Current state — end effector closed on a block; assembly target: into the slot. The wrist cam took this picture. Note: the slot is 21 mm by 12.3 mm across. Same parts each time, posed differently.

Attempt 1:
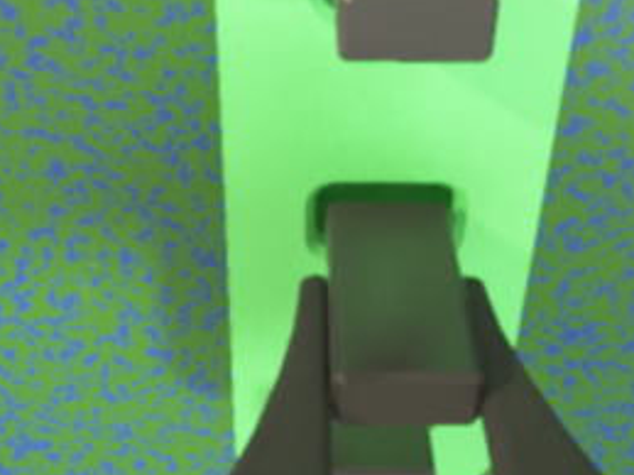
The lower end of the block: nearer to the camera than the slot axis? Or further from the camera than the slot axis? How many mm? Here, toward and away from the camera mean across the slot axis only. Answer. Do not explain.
0.0 mm

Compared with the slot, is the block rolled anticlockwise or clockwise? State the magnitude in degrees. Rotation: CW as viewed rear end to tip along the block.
0°

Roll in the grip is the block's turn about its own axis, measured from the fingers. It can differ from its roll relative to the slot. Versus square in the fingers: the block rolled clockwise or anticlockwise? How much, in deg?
0°

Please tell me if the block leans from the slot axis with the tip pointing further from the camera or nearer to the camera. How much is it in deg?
0°

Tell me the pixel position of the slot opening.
(385, 222)

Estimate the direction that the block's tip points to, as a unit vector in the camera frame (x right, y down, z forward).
[-0.02, -0.53, 0.85]

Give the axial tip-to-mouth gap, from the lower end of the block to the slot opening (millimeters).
0.1 mm

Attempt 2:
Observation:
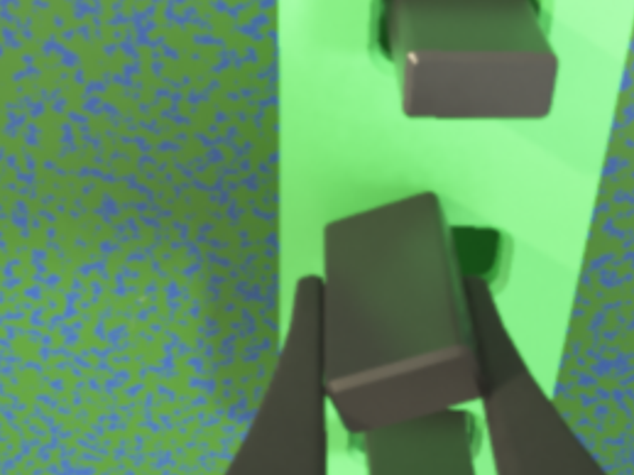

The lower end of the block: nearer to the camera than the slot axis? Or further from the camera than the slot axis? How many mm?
nearer, 8.5 mm

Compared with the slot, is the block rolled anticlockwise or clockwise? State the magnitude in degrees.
anticlockwise, 22°

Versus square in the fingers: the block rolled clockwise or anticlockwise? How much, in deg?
anticlockwise, 22°

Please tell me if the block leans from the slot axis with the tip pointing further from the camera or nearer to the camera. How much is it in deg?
further, 3°

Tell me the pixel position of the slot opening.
(434, 263)

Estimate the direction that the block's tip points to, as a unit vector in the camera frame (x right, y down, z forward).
[-0.01, -0.47, 0.88]

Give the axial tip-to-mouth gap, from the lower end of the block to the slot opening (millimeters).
0.4 mm

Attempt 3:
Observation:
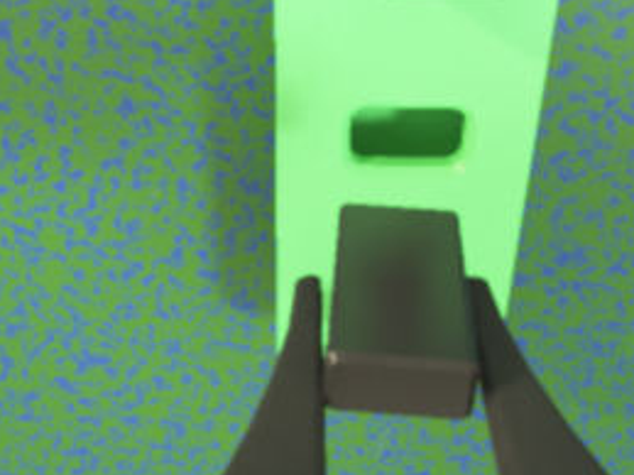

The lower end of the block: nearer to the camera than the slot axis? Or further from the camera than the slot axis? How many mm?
nearer, 4.4 mm

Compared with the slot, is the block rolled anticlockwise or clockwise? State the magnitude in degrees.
clockwise, 1°

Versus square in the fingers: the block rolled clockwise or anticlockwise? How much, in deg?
clockwise, 1°

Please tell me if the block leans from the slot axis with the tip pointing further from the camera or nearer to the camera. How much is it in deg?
further, 5°

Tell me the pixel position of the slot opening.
(408, 141)

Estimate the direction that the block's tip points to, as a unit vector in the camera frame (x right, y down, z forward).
[0.06, -0.45, 0.89]

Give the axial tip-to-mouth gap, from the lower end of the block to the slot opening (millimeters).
29.6 mm

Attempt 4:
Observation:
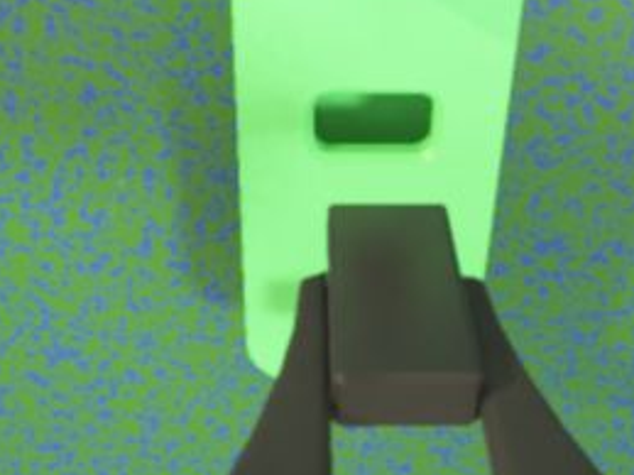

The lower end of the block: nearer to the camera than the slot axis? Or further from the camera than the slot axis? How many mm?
nearer, 0.1 mm

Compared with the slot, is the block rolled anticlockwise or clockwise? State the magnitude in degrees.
0°

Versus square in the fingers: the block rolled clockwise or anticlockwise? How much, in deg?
0°

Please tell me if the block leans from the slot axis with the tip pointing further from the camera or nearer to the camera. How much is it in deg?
0°

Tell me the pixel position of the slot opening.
(374, 128)

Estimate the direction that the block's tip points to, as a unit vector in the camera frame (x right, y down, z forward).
[-0.02, -0.53, 0.85]

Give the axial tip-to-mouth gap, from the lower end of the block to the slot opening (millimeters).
26.4 mm

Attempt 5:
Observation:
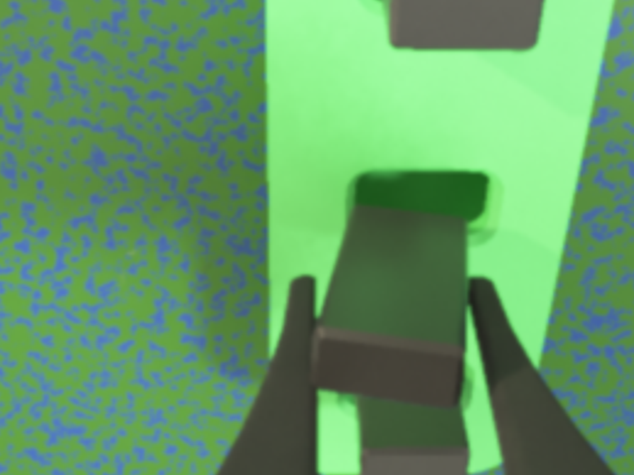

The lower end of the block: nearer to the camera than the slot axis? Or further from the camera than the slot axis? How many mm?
further, 0.9 mm

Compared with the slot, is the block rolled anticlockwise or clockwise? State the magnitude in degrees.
clockwise, 1°

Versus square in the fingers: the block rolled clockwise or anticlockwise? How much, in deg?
clockwise, 2°

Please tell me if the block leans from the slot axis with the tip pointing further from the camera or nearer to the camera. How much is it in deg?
further, 13°

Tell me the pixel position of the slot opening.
(423, 209)

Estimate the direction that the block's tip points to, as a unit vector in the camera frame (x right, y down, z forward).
[0.15, -0.35, 0.92]

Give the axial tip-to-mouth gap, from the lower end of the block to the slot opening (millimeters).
4.4 mm

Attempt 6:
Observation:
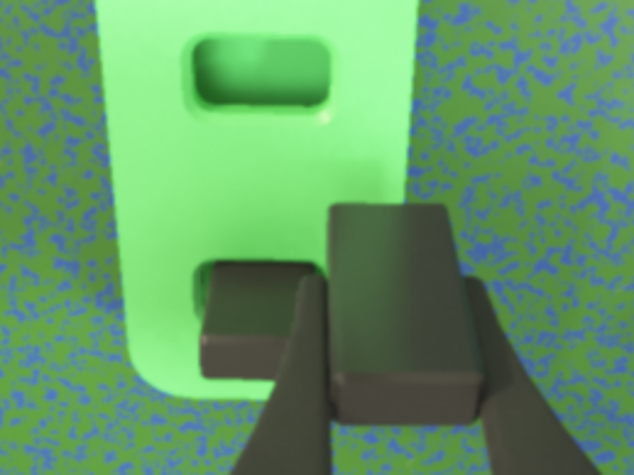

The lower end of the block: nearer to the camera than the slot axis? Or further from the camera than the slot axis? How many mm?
further, 17.7 mm

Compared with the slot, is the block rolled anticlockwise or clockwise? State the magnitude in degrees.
0°

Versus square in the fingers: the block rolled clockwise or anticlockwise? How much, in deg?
0°

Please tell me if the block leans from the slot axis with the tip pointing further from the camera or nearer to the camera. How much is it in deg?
nearer, 6°

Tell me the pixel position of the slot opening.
(260, 80)

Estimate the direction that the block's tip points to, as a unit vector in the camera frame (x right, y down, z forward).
[-0.02, -0.53, 0.85]

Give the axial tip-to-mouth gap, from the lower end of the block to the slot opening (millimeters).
10.8 mm

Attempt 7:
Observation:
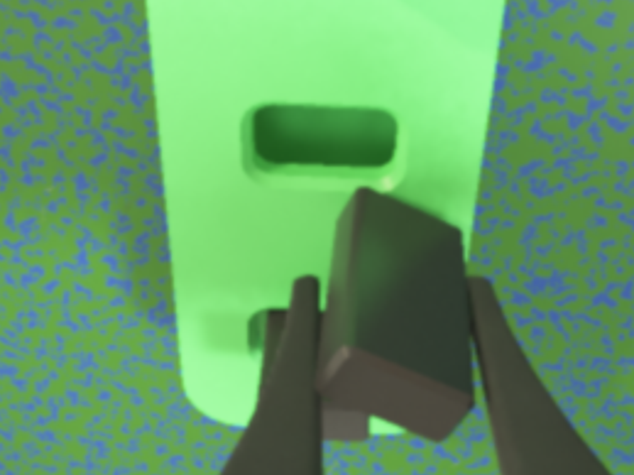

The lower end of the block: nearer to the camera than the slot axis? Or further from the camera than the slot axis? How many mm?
further, 11.9 mm

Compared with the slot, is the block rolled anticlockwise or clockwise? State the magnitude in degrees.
clockwise, 24°

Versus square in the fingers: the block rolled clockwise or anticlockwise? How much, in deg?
clockwise, 24°

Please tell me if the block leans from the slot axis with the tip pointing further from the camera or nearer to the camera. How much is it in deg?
further, 3°

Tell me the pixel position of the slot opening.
(323, 148)

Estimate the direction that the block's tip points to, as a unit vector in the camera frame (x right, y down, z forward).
[0.09, -0.50, 0.86]

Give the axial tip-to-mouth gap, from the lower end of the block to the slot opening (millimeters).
2.1 mm

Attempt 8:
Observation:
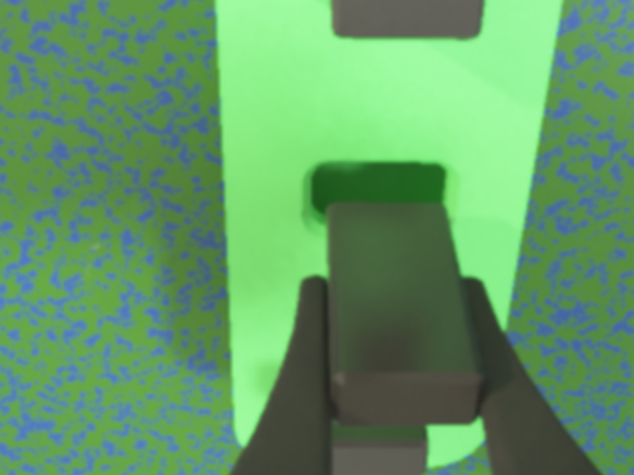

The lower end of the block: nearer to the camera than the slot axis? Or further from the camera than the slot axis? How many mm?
further, 0.4 mm

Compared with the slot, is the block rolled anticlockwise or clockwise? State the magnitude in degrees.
0°

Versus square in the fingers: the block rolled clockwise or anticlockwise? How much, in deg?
0°

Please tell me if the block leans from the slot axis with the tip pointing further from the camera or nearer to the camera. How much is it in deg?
0°

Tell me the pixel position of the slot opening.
(380, 200)

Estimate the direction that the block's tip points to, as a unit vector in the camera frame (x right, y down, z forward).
[-0.02, -0.53, 0.85]

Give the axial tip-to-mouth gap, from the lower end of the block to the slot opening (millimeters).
5.2 mm
